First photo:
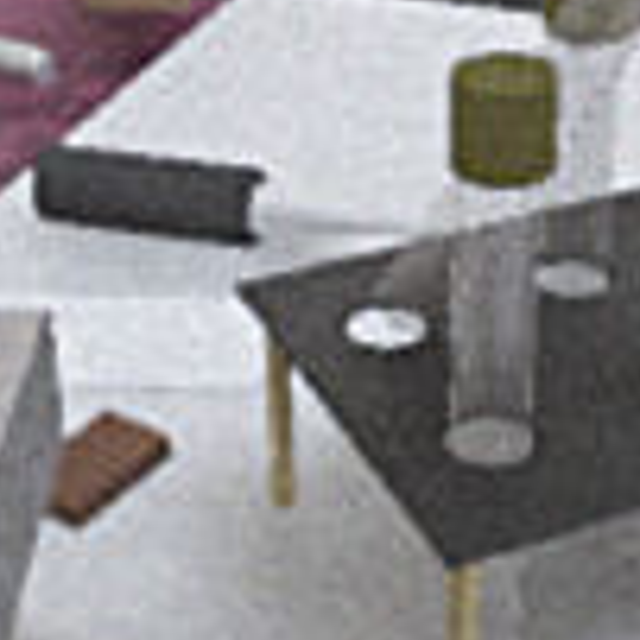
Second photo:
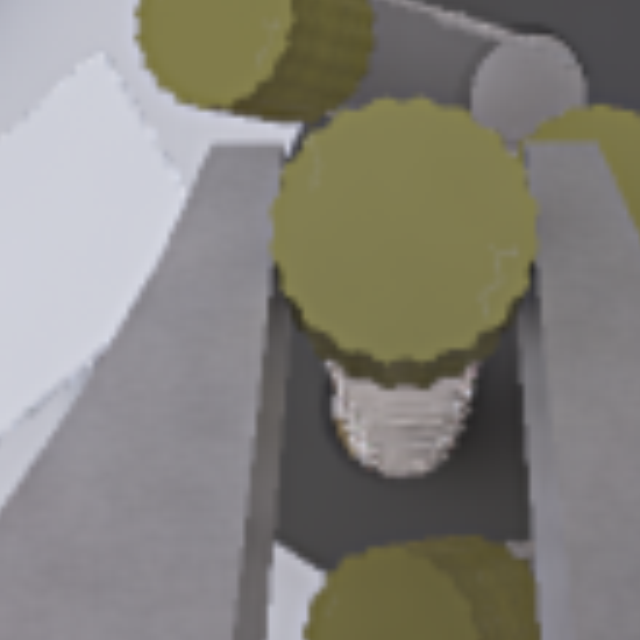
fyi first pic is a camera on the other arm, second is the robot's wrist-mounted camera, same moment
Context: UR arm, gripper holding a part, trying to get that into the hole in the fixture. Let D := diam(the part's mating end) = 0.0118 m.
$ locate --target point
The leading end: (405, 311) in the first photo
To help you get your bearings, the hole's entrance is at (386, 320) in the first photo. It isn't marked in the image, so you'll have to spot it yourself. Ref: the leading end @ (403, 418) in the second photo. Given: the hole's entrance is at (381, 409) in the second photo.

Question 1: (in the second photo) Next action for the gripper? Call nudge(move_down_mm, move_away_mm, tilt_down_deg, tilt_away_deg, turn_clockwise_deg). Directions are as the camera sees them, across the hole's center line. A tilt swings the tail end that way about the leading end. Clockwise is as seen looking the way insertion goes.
nudge(-1.1, 4.6, 6, 28, 0)
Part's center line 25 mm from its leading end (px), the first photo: (477, 206)
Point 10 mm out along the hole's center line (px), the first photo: (386, 269)
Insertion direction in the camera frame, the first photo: [0.02, 0.83, 0.55]
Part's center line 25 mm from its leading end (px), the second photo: (403, 391)
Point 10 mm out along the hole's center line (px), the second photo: (335, 410)
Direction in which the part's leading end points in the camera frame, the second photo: [0.01, 0.19, 0.98]
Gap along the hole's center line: 3.9 mm
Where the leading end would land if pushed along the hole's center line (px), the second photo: (421, 417)
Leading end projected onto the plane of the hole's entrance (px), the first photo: (405, 331)

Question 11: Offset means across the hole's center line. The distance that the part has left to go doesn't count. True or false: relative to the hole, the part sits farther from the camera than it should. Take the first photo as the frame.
False

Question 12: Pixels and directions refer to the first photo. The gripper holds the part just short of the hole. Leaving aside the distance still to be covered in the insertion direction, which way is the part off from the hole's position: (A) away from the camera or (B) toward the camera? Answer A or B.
B
